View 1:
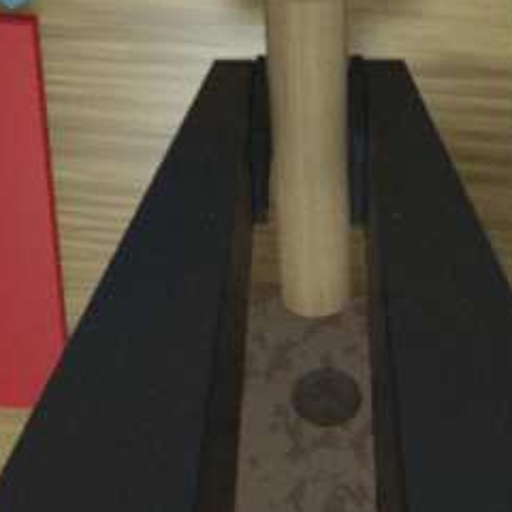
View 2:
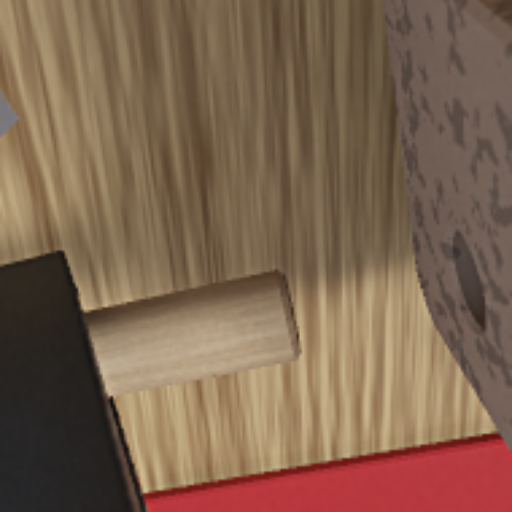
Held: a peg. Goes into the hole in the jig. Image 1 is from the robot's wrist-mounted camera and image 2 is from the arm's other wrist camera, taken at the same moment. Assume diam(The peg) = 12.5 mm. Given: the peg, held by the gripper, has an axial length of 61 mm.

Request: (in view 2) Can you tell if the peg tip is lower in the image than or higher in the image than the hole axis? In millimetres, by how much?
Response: Higher, 1.6 mm

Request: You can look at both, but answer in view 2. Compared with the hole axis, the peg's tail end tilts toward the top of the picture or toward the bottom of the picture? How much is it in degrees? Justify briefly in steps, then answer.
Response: Leading end at (292, 313)
20 mm back along its center line: (149, 343)
If it were straight, that would be at (149, 351)
The difference has a component of 8.3 px toward the top of the picture
At about 7.24 px/mm, that's 8.3 / 7.24 = 1.1 mm
Its tail end leans asin(1.1 / 20) = 3° that way, so its leading end points toward the bottom of the picture
So: Up, 3°

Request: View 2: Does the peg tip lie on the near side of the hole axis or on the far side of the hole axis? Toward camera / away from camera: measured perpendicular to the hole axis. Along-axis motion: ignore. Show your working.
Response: View 2: leading end at (292, 313), hole at (464, 280)
View 1: leading end at (316, 295), hole at (326, 393)
Let g be the gap along the axis, d the offset away from view 2's camera, and s the offset downward in view 2
s ≈ -1.6 mm
In view 2 it looks 21.9 mm out along the axis: 0.97 g + 0.24 d = 21.9
In view 1 it looks -2.0 mm across the axis (right is positive): -0.6 d - 0.8 s = -2.0
Solving: g = 21.2 mm, d = 5.5 mm
So: Far side

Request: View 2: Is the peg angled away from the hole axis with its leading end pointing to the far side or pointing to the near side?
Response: Near side
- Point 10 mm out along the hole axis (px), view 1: (327, 360)
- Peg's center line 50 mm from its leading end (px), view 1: (306, 46)
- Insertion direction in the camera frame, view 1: [0.00, 0.80, 0.61]
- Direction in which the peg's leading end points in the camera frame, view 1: [0.03, 0.87, 0.49]
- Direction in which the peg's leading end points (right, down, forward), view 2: [0.95, -0.20, -0.25]
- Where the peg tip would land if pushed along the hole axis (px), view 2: (451, 271)
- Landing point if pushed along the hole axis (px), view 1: (316, 369)
